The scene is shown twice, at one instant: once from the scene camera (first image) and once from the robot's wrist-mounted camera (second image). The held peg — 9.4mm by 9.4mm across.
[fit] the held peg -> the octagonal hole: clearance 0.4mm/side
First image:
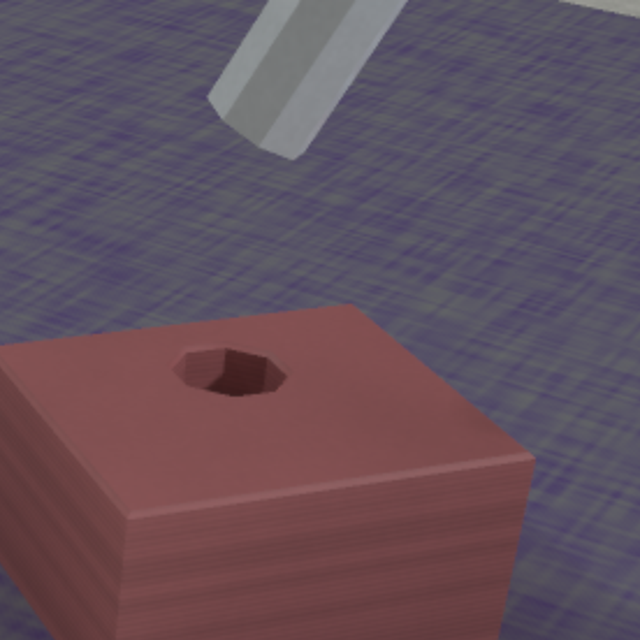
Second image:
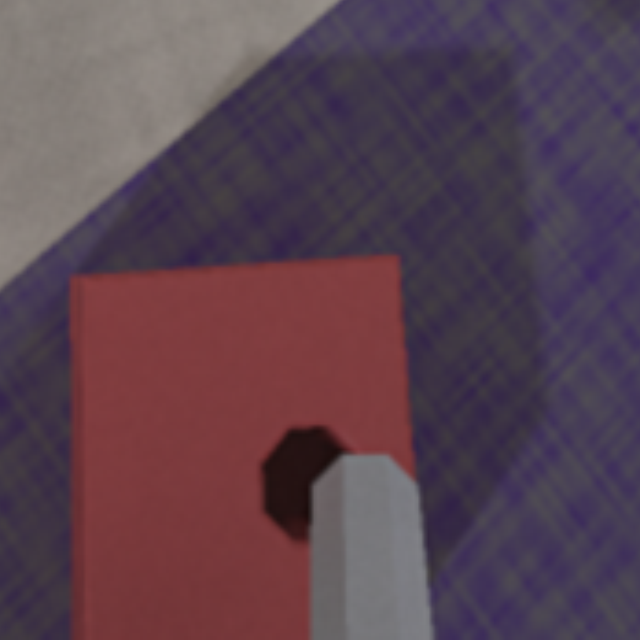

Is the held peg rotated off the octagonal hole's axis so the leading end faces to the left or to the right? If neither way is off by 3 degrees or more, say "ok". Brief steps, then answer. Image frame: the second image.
Leading end at [364, 507]
10 mm back along its center line: [367, 577]
If it were straight, that would be at [391, 522]
The difference has a component of 21.5 px to the left
At about 11.61 px/mm, that's 21.5 / 11.61 = 1.9 mm
Its back end leans asin(1.9 / 10) = 11° that way, so its leading end points to the right
=> Right

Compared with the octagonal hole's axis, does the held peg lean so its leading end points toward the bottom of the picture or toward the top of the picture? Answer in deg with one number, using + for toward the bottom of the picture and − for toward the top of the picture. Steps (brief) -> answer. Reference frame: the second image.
Leading end at [364, 507]
10 mm back along its center line: [367, 577]
If it were straight, that would be at [391, 522]
The difference has a component of 55.7 px toward the bottom of the picture
At about 13.86 px/mm, that's 55.7 / 13.86 = 4.0 mm
Its back end leans asin(4.0 / 10) = 24° that way, so its leading end points toward the top of the picture
=> -24

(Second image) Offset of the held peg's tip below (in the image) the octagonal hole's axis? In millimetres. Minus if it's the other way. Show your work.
Leading end at [364, 507], octagonal hole at [312, 483]
Gap along the axis ≈ 24.0 mm
Pushed straight in, it lands at [312, 479]
Its miss has a component of 4.1 px toward the top of the picture
Scale that way ≈ 11.23 px/mm
Offset = 4.1 / 11.23 = 0.4 mm
=> -0.4

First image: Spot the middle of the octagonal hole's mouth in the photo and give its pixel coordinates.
[230, 368]

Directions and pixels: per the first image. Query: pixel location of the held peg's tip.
[255, 124]

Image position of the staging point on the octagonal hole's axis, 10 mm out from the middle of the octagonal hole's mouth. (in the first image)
[241, 270]

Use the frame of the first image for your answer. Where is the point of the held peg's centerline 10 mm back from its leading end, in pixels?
[319, 29]

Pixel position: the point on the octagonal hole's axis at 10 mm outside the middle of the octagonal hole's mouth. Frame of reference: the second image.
[333, 494]

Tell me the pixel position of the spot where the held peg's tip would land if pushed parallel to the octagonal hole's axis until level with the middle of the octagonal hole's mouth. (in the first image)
[226, 368]
